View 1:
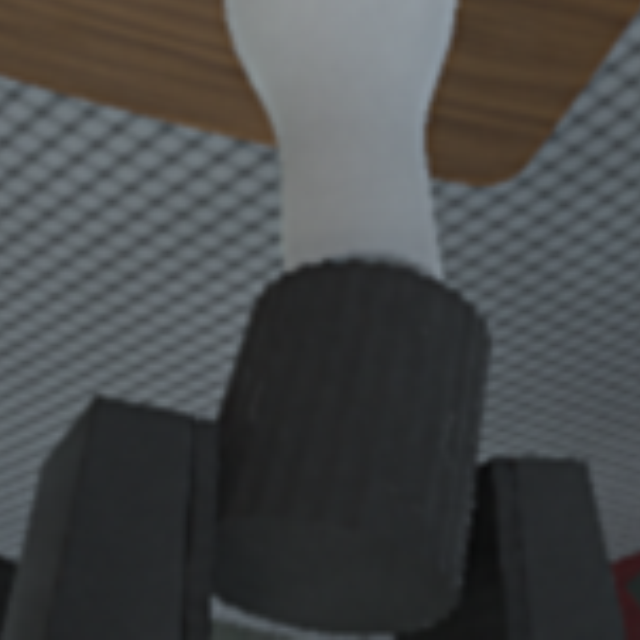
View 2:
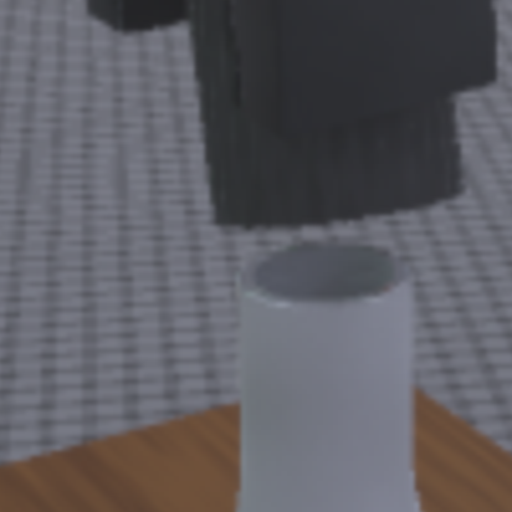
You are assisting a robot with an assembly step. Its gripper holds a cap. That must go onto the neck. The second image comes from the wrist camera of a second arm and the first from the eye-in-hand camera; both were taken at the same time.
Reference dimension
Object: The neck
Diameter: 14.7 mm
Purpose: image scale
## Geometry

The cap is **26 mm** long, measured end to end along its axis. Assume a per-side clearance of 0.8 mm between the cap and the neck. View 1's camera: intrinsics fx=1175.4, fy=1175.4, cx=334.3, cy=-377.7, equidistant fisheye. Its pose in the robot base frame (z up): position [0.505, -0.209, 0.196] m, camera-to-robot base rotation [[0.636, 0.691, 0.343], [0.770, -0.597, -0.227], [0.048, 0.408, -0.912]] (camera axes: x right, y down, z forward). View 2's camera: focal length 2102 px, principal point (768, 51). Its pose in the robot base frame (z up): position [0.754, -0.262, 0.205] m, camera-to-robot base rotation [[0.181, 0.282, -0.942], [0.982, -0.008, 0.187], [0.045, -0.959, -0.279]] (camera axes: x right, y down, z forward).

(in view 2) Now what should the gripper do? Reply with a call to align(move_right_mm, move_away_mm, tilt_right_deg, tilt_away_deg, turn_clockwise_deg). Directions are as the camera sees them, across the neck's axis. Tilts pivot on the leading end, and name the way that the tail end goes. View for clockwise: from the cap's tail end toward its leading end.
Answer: align(-1.5, -1.5, 6, -13, 0)
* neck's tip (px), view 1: (364, 297)
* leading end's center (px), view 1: (370, 335)
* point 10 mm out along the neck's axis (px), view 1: (371, 388)
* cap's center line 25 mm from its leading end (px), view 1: (315, 574)
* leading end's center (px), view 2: (340, 206)
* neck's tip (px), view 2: (324, 272)
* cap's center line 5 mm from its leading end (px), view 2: (333, 148)
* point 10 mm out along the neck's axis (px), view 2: (322, 163)
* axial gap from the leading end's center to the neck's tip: 5.5 mm
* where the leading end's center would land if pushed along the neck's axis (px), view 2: (341, 265)
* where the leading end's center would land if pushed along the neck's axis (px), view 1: (366, 285)
